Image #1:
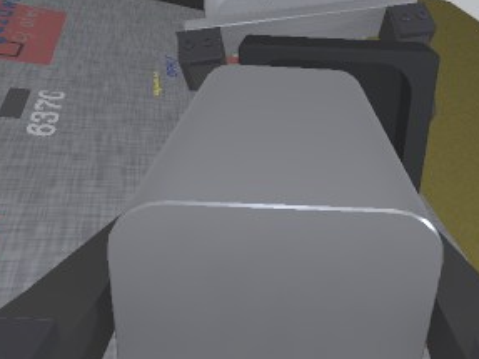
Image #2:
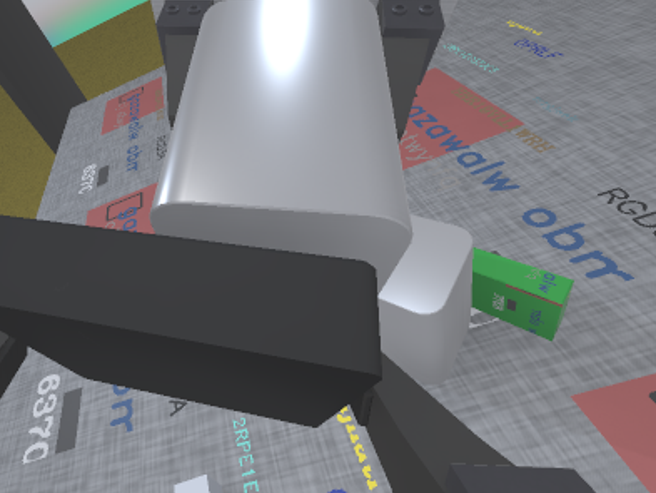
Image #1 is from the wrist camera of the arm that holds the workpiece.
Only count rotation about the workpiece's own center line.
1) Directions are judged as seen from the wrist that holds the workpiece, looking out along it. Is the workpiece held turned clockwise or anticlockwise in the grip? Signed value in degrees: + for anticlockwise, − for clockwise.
-1.2
